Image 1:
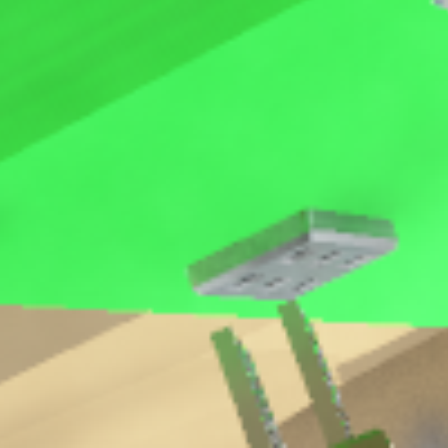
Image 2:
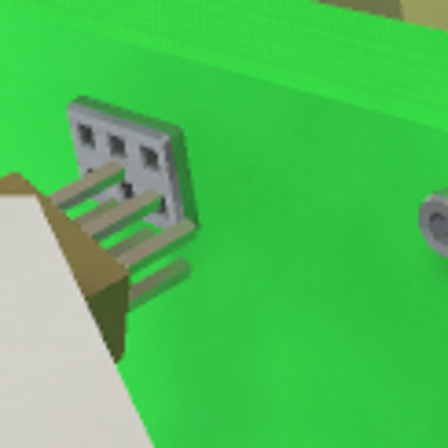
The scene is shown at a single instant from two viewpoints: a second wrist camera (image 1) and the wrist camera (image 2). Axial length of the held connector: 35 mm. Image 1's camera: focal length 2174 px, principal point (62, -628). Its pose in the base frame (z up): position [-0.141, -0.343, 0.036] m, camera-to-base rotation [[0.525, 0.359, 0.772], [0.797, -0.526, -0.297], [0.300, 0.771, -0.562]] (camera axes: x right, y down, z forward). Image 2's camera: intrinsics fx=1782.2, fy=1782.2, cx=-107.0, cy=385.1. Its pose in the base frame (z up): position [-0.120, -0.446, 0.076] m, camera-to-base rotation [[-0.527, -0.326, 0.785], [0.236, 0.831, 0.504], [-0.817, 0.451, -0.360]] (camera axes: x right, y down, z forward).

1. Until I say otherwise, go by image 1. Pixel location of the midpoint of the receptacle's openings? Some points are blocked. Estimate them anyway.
(301, 272)
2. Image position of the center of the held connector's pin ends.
(262, 329)
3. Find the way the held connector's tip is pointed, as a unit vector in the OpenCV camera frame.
[-0.32, -0.76, 0.56]
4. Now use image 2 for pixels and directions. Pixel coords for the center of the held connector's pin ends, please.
(153, 217)
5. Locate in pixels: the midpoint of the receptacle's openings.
(121, 170)
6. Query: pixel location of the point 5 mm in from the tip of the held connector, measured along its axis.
(94, 250)
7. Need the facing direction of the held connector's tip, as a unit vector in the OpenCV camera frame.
[0.82, -0.46, 0.35]
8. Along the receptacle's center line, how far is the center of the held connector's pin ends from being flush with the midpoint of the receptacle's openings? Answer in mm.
3.2 mm
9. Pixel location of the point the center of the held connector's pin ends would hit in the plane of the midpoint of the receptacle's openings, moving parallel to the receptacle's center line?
(190, 197)
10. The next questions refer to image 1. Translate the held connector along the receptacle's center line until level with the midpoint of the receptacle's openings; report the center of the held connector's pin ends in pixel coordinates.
(240, 265)
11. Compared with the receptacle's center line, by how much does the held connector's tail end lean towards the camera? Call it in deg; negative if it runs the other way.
0
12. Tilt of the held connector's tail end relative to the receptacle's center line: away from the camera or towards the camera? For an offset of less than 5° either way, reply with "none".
none
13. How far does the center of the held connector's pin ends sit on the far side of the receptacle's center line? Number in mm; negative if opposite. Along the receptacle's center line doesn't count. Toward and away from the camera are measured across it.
-6.7
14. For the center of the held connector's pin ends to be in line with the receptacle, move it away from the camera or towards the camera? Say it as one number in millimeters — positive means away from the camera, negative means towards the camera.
6.7
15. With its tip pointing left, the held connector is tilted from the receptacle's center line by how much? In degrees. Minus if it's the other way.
1
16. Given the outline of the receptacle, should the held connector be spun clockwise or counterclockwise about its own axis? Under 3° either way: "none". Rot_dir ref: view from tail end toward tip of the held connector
counterclockwise
